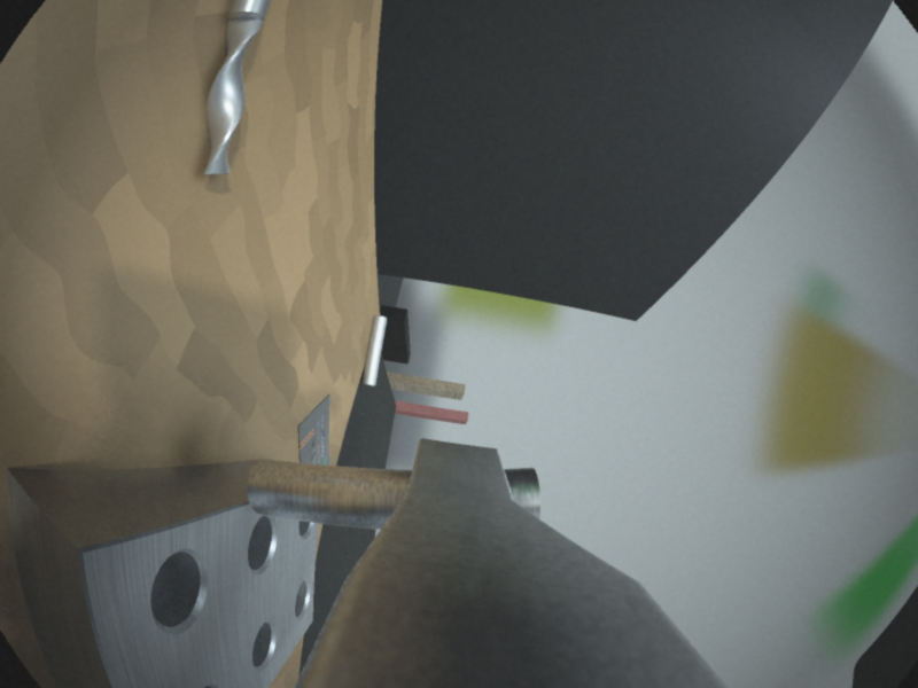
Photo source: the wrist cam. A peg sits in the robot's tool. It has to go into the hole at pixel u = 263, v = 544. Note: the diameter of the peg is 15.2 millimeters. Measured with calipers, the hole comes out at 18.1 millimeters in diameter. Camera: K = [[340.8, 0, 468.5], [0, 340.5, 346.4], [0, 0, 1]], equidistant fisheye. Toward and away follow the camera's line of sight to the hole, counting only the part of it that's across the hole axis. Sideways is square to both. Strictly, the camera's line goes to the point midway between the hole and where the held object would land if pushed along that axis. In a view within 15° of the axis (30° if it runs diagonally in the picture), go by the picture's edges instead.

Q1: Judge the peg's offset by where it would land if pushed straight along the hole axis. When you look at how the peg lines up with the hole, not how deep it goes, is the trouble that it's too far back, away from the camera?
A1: No
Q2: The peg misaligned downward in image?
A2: No
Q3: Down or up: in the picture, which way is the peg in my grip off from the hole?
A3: up
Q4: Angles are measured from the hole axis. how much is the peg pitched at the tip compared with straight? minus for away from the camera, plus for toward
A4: -7°
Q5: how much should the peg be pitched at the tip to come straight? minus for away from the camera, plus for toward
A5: +7°
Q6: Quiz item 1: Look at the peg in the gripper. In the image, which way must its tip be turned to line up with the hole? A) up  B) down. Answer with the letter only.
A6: A
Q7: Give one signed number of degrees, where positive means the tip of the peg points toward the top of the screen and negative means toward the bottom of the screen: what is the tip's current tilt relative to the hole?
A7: -7
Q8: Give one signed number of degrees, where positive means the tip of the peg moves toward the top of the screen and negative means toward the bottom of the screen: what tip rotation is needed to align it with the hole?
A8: 7
